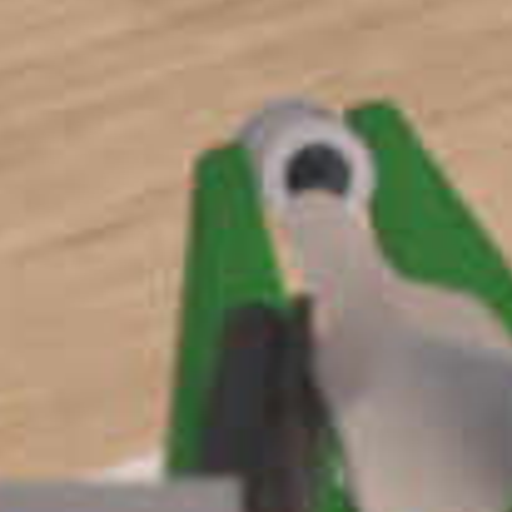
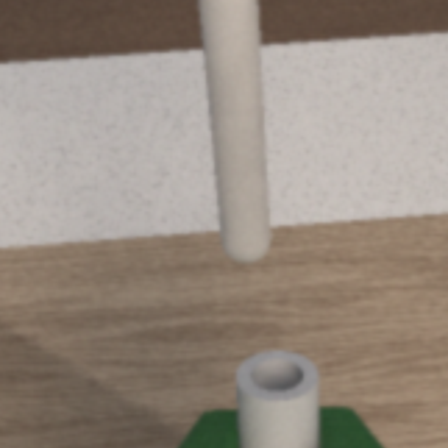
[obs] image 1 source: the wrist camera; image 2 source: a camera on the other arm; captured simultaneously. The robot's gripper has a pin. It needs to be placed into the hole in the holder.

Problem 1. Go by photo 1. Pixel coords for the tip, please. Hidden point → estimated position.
(312, 218)

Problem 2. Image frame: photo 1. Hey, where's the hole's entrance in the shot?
(318, 177)

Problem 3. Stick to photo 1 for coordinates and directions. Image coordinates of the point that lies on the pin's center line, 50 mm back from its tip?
(388, 346)

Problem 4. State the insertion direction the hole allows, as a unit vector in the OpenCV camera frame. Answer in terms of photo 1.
[-0.20, -0.02, 0.98]

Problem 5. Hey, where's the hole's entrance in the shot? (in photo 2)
(277, 374)

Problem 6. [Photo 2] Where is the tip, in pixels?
(247, 259)

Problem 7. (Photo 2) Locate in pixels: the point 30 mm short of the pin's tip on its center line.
(234, 84)

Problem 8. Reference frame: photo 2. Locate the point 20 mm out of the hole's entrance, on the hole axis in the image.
(274, 276)

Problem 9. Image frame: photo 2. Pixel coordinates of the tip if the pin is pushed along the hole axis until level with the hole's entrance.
(252, 378)

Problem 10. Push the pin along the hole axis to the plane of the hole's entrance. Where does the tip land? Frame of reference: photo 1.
(287, 193)

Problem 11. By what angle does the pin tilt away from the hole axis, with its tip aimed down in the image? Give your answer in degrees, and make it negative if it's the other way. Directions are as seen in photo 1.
-5

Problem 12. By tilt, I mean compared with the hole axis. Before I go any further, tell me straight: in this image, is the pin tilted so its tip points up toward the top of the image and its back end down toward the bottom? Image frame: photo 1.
Yes

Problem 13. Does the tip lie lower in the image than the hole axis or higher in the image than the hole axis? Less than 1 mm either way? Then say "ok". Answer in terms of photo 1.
Lower

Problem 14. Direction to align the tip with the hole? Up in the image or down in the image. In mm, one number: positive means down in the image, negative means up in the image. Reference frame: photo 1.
-2.0

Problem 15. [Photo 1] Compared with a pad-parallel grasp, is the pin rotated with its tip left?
Yes
